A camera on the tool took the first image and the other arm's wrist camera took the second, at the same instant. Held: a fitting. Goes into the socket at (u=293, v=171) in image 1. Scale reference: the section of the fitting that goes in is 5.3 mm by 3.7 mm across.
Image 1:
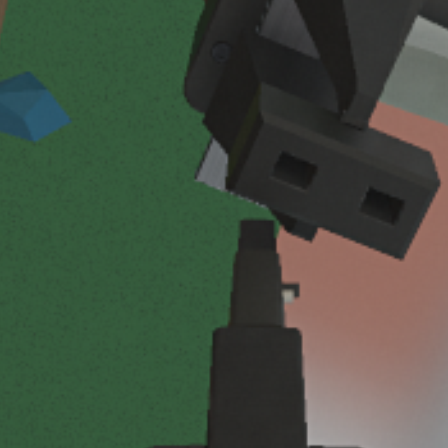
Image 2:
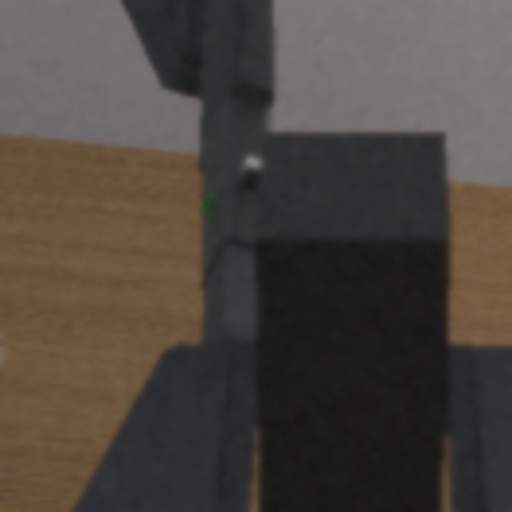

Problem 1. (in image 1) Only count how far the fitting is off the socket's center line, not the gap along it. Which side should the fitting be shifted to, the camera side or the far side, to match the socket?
The camera side, 8.4 mm.
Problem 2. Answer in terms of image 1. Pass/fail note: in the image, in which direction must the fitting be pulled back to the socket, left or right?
Right
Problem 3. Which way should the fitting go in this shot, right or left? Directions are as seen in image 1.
It should go right.
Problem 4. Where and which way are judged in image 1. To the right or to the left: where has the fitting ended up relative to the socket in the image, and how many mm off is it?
To the left, 5.4 mm
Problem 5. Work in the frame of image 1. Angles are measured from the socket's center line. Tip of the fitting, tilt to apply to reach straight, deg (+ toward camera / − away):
-3.0°
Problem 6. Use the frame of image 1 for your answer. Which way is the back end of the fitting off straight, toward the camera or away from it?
Away from the camera, by 3.0°.
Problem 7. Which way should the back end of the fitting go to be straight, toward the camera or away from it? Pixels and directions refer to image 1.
Toward the camera, by 3.0°.
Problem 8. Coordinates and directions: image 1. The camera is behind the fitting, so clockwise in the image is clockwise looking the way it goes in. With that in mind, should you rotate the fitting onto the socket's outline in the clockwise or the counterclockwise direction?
Rotate it in the clockwise direction.
